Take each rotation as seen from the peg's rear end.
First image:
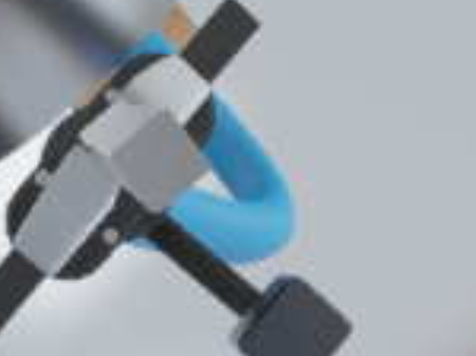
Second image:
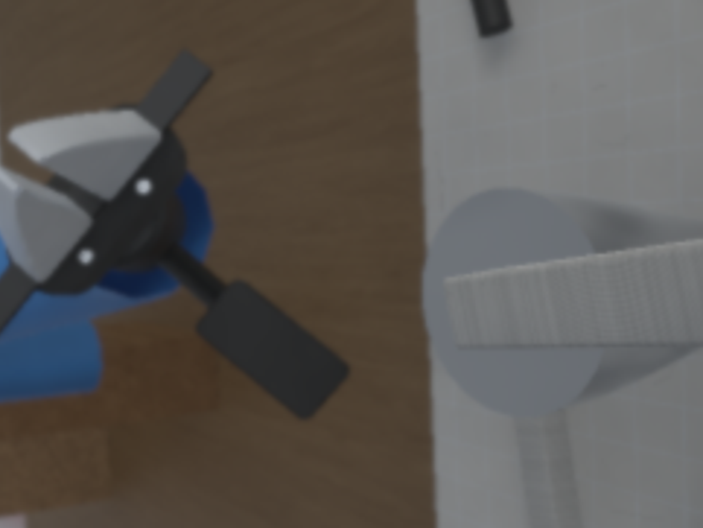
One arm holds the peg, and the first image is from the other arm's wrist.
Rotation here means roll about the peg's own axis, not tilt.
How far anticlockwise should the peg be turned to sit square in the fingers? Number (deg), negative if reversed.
-9
